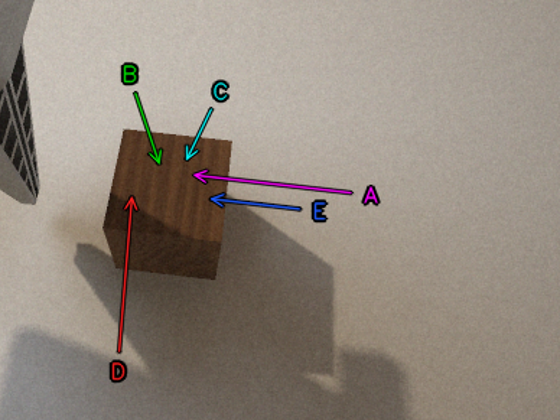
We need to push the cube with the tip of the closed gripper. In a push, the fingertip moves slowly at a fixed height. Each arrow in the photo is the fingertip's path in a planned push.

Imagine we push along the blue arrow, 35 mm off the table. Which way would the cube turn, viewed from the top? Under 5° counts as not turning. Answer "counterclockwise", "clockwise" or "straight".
straight
